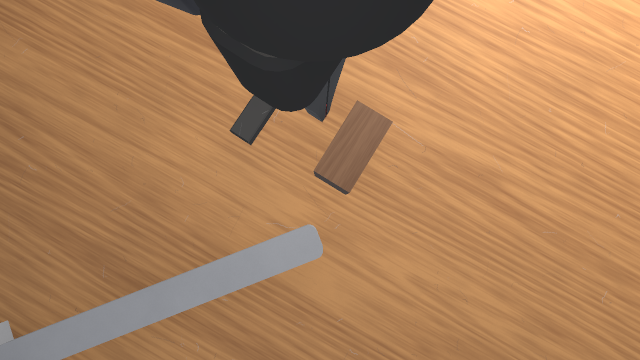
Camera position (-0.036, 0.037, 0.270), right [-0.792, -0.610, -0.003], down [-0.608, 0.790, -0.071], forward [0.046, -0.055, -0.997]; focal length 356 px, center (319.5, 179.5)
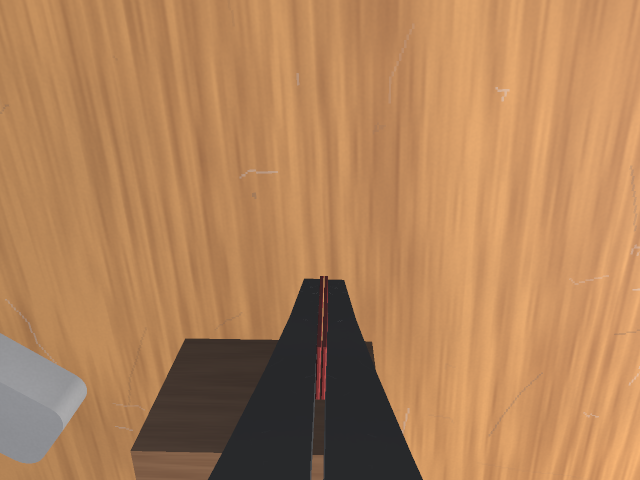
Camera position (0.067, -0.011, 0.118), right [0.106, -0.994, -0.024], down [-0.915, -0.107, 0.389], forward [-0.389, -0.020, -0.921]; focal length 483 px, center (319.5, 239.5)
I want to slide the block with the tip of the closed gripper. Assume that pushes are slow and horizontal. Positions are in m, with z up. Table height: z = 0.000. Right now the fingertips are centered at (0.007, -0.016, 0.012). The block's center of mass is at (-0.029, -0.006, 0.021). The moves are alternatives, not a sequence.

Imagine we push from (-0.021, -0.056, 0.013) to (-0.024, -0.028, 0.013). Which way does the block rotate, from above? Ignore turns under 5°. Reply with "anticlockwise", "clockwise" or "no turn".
no turn

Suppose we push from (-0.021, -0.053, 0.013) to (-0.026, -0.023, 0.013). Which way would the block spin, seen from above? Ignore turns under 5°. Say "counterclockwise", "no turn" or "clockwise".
no turn

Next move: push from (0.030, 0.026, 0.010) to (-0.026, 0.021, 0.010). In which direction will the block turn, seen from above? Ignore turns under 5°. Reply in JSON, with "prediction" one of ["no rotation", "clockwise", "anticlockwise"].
{"prediction": "anticlockwise"}

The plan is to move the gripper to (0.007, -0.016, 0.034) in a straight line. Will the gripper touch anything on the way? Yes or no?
No

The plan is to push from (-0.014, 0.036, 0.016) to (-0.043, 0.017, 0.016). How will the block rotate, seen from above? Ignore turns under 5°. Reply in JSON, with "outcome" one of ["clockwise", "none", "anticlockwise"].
{"outcome": "anticlockwise"}

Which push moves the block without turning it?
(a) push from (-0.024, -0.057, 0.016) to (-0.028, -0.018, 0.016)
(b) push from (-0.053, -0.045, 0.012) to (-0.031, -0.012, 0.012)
(a)

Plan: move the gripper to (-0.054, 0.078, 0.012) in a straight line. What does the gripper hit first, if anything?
The block

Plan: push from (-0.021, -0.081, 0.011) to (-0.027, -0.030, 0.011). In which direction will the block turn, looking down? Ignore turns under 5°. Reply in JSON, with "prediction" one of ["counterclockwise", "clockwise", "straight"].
{"prediction": "straight"}

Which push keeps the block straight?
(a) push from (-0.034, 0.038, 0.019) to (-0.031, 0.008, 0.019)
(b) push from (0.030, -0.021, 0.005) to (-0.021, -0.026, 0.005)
(a)

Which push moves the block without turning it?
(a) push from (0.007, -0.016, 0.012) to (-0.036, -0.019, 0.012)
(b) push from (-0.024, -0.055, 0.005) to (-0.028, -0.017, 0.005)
(b)

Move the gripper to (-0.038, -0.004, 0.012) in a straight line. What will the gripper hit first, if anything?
The block
